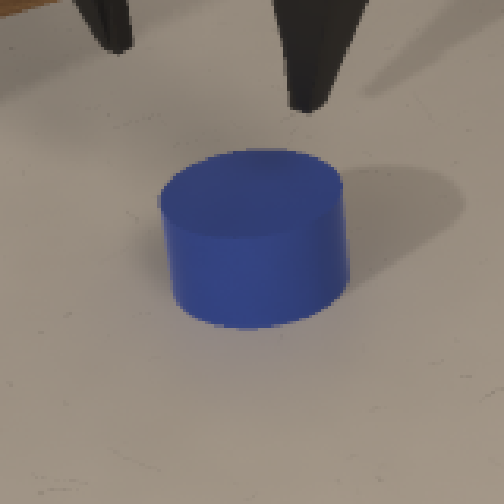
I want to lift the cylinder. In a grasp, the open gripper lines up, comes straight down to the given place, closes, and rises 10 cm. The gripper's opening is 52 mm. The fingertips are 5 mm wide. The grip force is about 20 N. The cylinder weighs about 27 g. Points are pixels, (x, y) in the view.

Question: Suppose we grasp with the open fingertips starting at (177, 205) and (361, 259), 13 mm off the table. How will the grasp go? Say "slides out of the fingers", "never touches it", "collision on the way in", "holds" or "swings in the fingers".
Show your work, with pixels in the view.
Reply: Way in: clear.
The fingers overlap it by 10 mm from their tips.
Width at the pads: 40 mm
Once gripped, the pads press on it head-on.
Weight: about 27 g
Center of mass: (256, 236), 1 mm horizontally from the middle of where it's gripped
The pads can hold that.
Answer: holds
